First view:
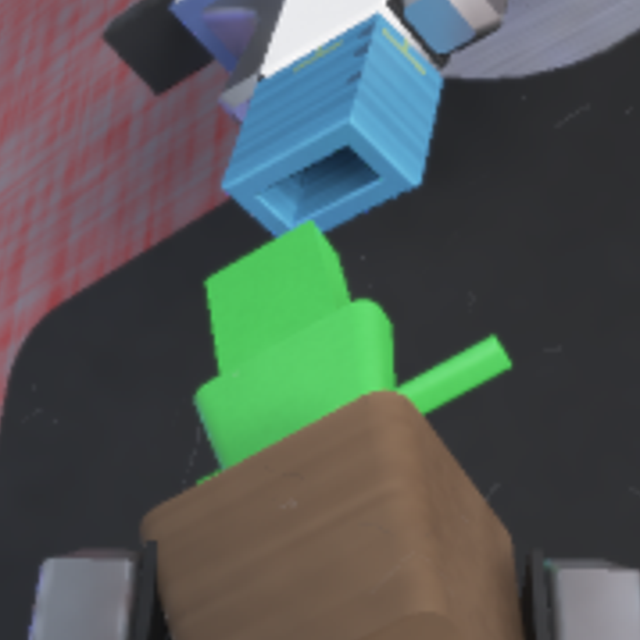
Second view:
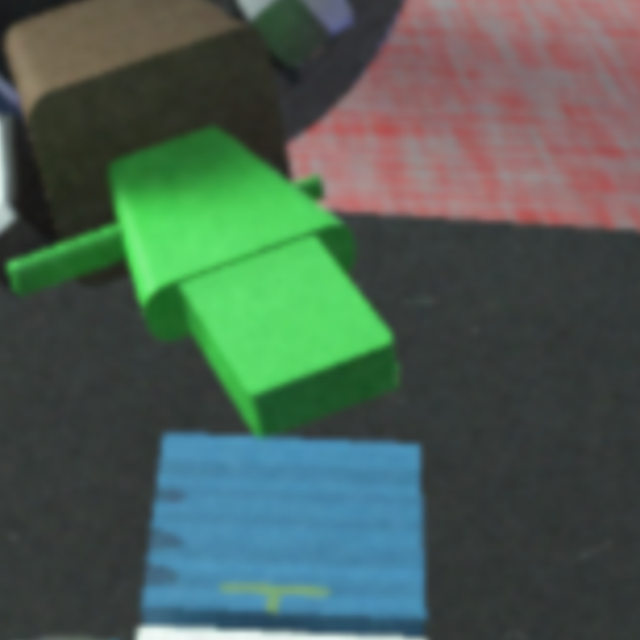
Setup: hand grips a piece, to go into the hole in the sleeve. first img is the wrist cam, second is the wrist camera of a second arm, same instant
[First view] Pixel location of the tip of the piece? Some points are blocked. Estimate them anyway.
(270, 265)
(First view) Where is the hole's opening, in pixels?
(318, 188)
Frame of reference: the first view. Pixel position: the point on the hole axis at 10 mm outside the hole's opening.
(297, 260)
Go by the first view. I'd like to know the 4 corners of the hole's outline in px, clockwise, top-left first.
(257, 195), (347, 147), (380, 180), (290, 226)
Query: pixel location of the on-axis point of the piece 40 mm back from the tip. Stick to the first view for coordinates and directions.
(335, 561)
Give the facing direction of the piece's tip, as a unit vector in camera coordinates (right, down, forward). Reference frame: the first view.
[-0.13, -0.57, 0.81]
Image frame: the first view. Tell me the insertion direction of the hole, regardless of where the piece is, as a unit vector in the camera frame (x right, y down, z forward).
[0.19, -0.73, 0.65]
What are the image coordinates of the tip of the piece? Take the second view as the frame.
(327, 391)
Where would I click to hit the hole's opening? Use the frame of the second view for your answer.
(289, 492)
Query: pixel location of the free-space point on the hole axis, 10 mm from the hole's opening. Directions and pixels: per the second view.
(292, 402)
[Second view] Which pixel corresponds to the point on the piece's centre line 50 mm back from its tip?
(126, 101)
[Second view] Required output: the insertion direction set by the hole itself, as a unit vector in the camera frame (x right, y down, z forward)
[-0.04, 0.63, -0.78]
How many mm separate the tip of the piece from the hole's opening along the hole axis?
10.2 mm
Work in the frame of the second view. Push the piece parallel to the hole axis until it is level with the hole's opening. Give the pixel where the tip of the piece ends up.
(325, 482)
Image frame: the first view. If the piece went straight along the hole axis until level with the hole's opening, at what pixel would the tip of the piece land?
(292, 191)
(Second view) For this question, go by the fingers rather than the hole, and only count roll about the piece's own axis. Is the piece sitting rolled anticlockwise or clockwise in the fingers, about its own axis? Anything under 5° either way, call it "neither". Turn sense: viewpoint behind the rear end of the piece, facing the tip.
anticlockwise
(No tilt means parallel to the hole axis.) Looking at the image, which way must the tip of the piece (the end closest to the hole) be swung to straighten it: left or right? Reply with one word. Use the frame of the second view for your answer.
left
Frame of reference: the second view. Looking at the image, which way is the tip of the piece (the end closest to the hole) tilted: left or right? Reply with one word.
right
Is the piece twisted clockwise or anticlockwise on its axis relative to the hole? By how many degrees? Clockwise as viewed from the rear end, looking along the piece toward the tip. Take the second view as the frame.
clockwise, 11°
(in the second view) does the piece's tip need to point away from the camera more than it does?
yes
